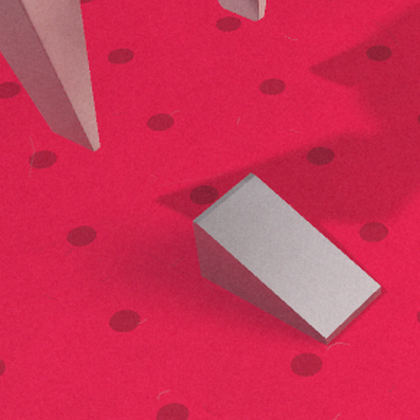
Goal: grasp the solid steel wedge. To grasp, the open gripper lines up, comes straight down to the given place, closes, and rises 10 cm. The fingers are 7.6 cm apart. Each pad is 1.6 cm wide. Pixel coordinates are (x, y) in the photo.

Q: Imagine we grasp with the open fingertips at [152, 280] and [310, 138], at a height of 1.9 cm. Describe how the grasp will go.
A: It's held firmly, and lifts cleanly.
